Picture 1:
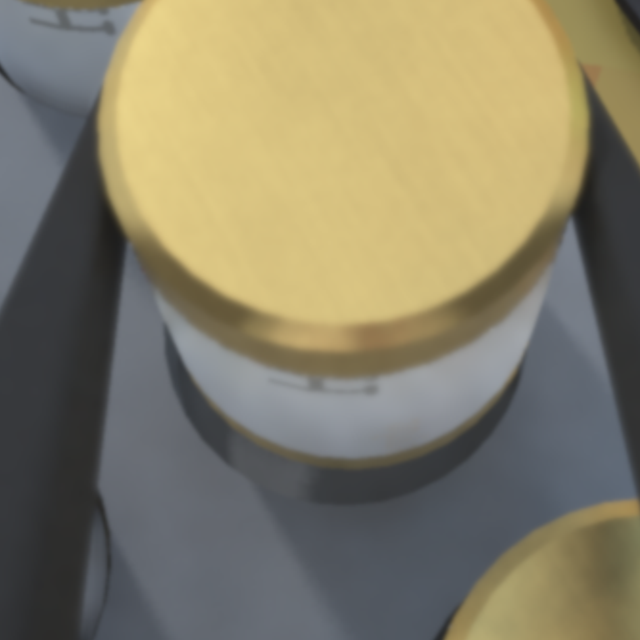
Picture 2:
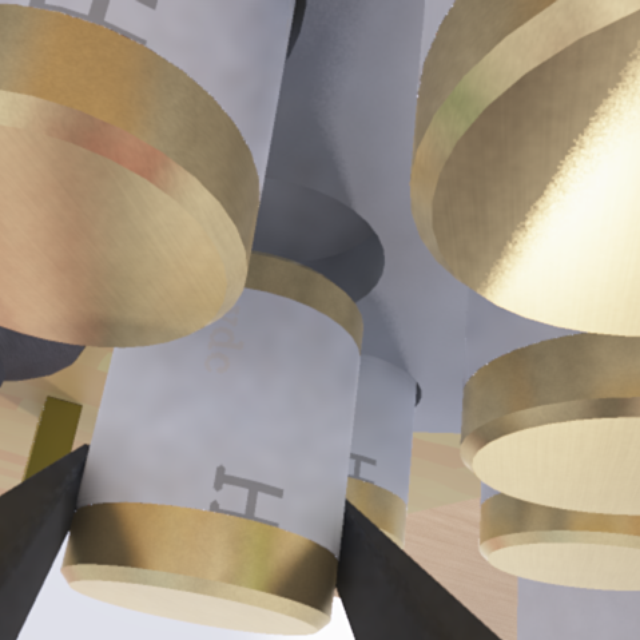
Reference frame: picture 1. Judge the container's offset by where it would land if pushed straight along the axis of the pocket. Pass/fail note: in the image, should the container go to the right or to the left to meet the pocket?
To the left
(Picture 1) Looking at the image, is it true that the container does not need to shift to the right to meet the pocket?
Yes
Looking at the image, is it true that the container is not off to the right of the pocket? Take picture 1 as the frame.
No
